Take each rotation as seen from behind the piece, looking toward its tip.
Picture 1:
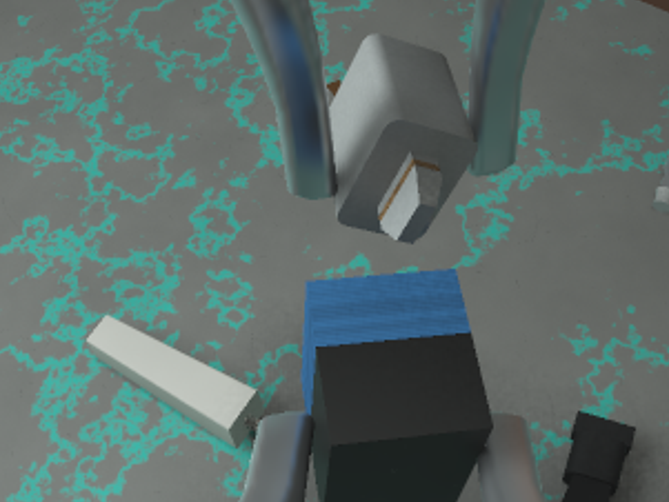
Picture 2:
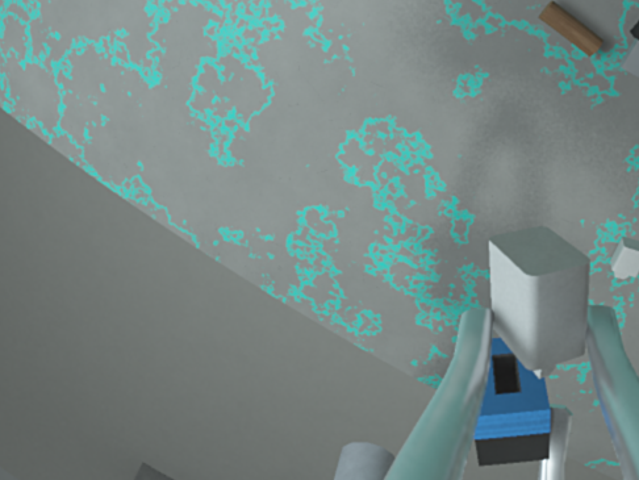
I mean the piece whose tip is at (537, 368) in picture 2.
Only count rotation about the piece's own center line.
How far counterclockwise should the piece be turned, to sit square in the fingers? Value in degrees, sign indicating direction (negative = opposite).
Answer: -26.7
